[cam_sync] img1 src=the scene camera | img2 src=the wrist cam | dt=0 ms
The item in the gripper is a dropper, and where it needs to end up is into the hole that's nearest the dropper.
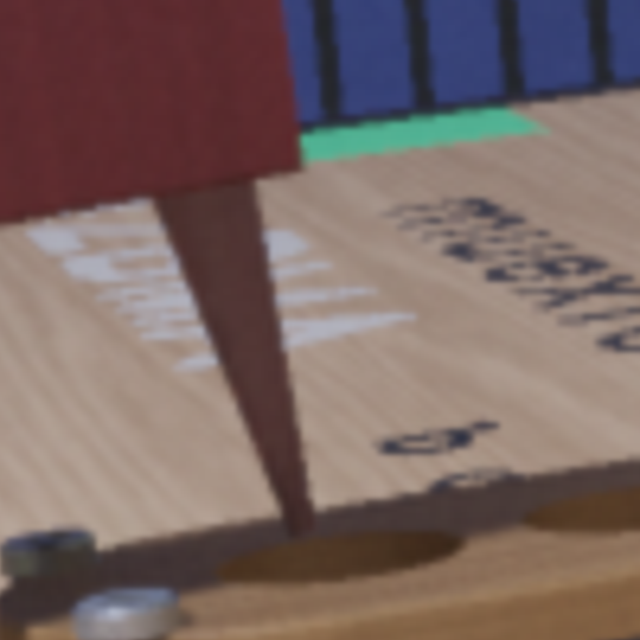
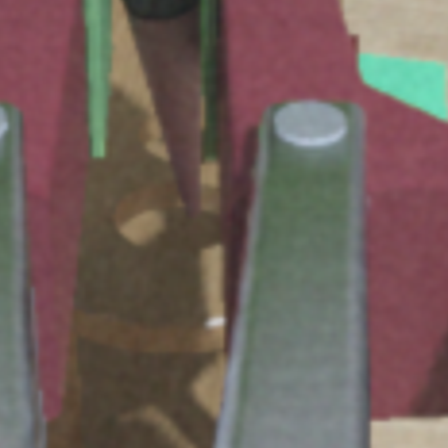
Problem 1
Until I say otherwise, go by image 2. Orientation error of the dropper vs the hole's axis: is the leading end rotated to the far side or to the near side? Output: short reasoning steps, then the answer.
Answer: If it were straight, the dropper would be seen about 56° from end-on
It's seen about 48° from end-on
Its back end leans 56 - 48 = 8° to the near side, so its leading end points to the far side
=> Far side
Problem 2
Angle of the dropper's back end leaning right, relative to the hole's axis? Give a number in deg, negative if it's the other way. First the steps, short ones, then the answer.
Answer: Leading end at [192, 213]
20 mm back along its center line: [172, 67]
If it were straight, that would be at [193, 51]
The difference has a component of 21.1 px left
At about 9.91 px/mm, that's 21.1 / 9.91 = 2.1 mm
Its back end leans asin(2.1 / 20) = 6° that way, so its leading end points right
=> -6
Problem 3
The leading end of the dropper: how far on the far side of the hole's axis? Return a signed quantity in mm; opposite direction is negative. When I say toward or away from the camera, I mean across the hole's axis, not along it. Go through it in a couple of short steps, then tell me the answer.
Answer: Image 2: leading end at [192, 213], hole at [179, 215]
Image 1: leading end at [303, 532], hole at [340, 557]
Let g be the gap along the axis, d the offset away from image 2's camera, and s the offset to the right in image 2
s ≈ 1.5 mm
In image 2 it looks 0.3 mm out along the axis: 0.83 g + 0.56 d = 0.3
In image 1 it looks -1.9 mm across the axis (right is positive): 0.94 d + 0.35 s = -1.9
Solving: g = 2.1 mm, d = -2.6 mm
=> -2.6
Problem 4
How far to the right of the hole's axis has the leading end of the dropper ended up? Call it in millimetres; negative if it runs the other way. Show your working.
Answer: Leading end at [192, 213], hole at [179, 215]
Gap along the axis ≈ 2.0 mm
Pushed straight in, it lands at [192, 228]
Its miss has a component of 13.7 px right
Scale that way ≈ 9.14 px/mm
Offset = 13.7 / 9.14 = 1.5 mm
=> 1.5
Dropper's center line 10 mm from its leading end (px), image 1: [253, 359]
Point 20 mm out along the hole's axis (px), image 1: [300, 204]
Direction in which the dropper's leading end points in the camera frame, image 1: [0.28, 0.96, 0.06]
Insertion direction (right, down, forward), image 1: [0.11, 0.99, 0.11]
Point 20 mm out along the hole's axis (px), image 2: [178, 57]
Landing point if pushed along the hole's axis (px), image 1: [308, 568]
